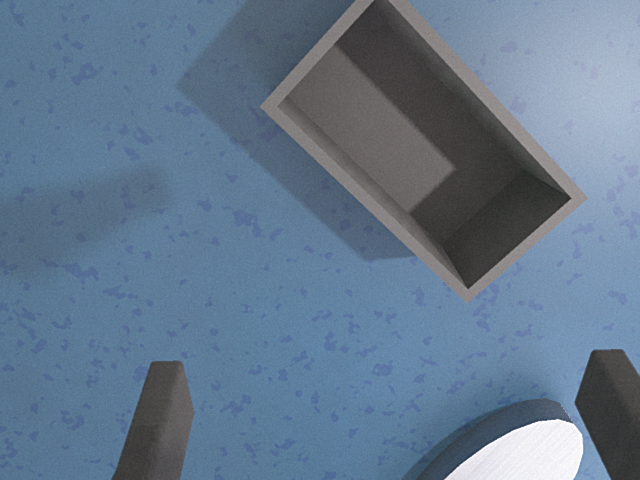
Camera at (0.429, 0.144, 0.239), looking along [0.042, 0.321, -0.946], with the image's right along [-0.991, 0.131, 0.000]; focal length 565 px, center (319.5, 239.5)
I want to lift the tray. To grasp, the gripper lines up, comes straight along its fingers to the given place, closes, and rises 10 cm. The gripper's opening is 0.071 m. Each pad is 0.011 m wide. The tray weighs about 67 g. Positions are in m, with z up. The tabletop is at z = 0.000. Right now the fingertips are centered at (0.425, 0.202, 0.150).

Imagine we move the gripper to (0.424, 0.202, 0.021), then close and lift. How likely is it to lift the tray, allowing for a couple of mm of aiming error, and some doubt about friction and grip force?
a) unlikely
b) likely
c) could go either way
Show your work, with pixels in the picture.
Open fingertips: (262, 200) and (441, 195)
Their height above the table: 0.021 m
Way in: clear.
The fingers overlap it by 0.033 m from their tips.
Width at the pads: 0.020 m
Once gripped, the pads press on it head-on.
Weight: about 67 g
Center of mass: (414, 139)
The pads can hold that.
Answer: b
